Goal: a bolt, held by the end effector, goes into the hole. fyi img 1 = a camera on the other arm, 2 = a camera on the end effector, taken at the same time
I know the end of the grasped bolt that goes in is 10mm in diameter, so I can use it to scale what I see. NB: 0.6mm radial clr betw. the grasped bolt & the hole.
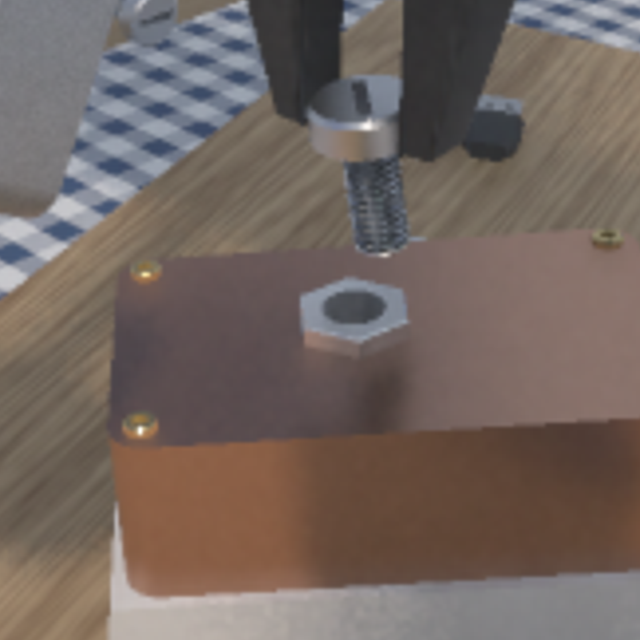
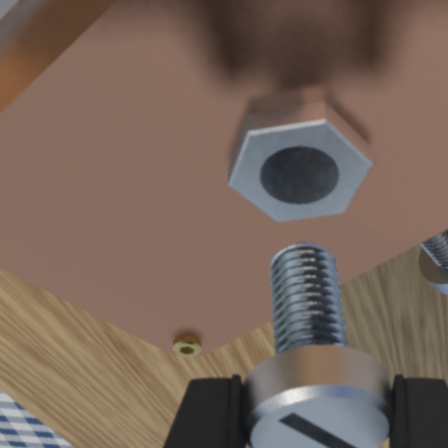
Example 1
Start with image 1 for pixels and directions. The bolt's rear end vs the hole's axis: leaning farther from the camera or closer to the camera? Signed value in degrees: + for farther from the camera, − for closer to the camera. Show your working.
Tip at (382, 242)
20 mm back along its center line: (368, 144)
If it were straight, that would be at (378, 141)
The difference has a component of 2.2 px closer to the camera
At about 2.65 px/mm, that's 2.2 / 2.65 = 0.8 mm
Its rear end leans asin(0.8 / 20) = 2° that way, so its tip points farther from the camera
Final answer: -2

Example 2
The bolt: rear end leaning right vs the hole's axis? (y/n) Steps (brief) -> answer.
Tip at (382, 242)
20 mm back along its center line: (368, 144)
If it were straight, that would be at (378, 141)
The difference has a component of 10.5 px left
At about 5.93 px/mm, that's 10.5 / 5.93 = 1.8 mm
Its rear end leans asin(1.8 / 20) = 5° that way, so its tip points right
Final answer: No

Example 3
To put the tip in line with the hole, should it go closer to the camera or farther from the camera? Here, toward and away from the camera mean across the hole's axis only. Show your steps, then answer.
Image 1: tip at (382, 242), hole at (353, 307)
Image 2: tip at (302, 264), hole at (299, 176)
Let g be the gap along the axis, d the offset away from image 1's camera, and s the offset to the right in image 1
s ≈ 5.5 mm
In image 1 it looks 11.0 mm out along the axis: 0.85 g + 0.53 d - 0.01 s = 11.0
In image 2 it looks 0.0 mm across the axis (right is positive): 0.58 d - 0.82 s = 0.0
Solving: g = 8.2 mm, d = 7.8 mm
Final answer: Closer
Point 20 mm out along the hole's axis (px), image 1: (348, 206)
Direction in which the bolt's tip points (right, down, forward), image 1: [0.19, 0.87, 0.46]
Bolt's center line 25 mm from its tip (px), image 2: (317, 408)
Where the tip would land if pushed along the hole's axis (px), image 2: (301, 222)
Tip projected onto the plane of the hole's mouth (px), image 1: (384, 282)

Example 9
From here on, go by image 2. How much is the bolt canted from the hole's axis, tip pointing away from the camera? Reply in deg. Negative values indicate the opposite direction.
5

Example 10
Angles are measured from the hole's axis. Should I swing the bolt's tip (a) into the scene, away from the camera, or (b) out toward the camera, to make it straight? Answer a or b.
b

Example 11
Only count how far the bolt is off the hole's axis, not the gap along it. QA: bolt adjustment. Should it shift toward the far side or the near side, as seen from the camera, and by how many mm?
Near side, 9.5 mm

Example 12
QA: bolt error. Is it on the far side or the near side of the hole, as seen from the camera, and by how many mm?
Far side, 9.5 mm
